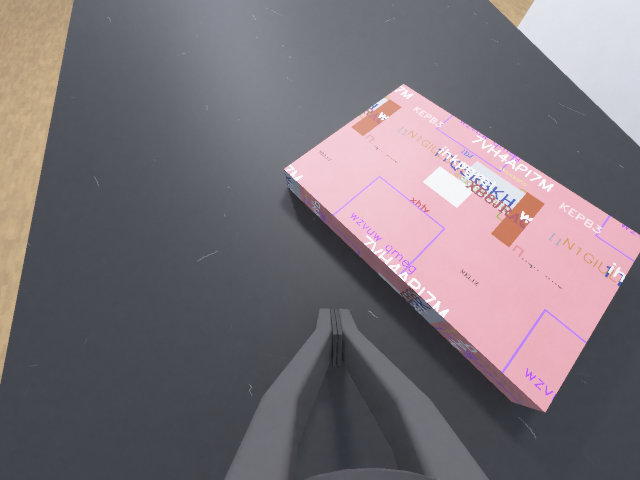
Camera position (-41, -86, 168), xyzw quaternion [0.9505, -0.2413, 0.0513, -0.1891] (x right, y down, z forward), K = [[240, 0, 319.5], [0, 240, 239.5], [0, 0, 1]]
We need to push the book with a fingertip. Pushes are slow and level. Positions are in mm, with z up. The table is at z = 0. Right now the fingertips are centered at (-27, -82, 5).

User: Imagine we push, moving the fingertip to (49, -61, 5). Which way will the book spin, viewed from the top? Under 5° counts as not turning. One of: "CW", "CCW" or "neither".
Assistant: neither
